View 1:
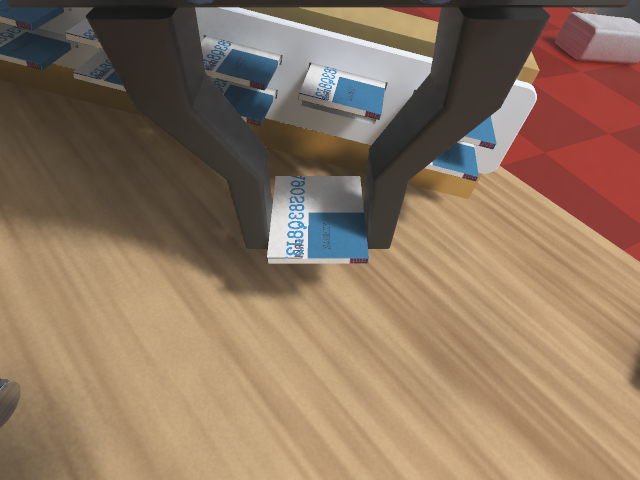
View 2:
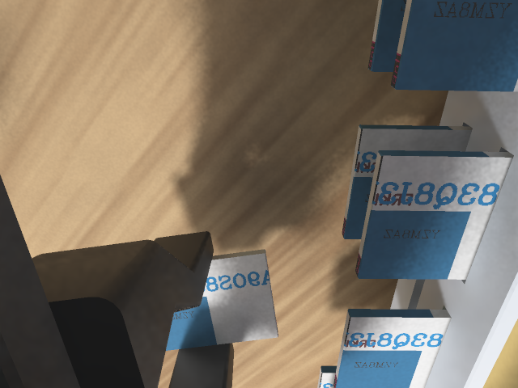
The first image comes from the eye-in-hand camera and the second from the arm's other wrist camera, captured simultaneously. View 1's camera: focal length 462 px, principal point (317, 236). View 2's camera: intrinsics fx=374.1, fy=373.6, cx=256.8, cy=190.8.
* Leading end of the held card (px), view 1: (317, 178)
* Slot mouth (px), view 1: (339, 110)
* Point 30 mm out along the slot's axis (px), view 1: (325, 161)
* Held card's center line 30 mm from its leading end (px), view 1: (317, 254)
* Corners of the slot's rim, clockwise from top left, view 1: (303, 96), (377, 115), (374, 124), (301, 105)
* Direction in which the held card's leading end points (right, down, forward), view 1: [0.00, -0.70, 0.71]
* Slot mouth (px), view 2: (410, 311)
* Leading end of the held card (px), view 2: (272, 294)
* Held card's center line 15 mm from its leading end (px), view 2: (212, 302)
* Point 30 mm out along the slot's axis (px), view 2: (285, 310)
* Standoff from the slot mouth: 33.0 mm
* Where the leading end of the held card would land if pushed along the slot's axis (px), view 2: (405, 295)
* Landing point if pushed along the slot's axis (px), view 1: (333, 120)
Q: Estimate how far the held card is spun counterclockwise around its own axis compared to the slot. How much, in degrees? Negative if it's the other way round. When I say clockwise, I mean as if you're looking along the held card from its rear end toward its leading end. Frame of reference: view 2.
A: +11
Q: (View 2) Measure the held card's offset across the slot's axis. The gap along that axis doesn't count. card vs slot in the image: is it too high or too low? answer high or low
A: high
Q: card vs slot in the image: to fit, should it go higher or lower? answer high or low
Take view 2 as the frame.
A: low
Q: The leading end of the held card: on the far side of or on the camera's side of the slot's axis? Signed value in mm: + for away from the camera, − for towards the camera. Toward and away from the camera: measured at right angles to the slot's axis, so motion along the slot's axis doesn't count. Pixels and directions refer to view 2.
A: +2.2
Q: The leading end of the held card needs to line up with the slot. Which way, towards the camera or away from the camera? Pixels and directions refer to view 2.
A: Towards
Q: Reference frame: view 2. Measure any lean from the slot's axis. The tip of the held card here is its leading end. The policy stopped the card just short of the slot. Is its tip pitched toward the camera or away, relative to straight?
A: Its tip is pitched toward the camera.
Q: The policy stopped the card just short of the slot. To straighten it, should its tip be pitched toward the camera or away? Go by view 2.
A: Its tip should be pitched away from the camera.
